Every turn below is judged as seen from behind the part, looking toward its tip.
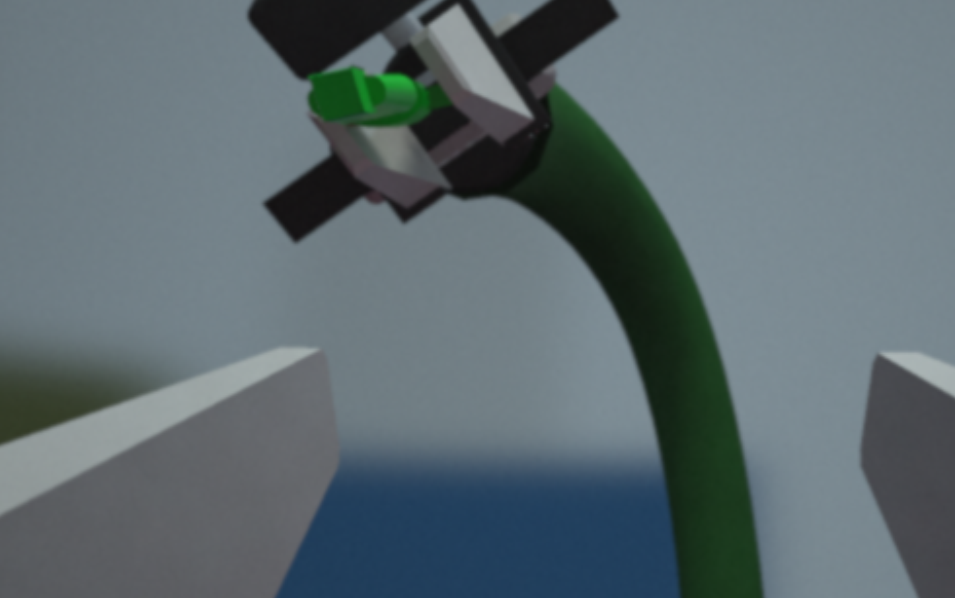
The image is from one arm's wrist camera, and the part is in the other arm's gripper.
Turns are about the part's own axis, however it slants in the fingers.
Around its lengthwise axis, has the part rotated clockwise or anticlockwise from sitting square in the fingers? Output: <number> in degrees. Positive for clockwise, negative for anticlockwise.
-21
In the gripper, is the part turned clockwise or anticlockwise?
anticlockwise
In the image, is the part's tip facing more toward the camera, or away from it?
toward
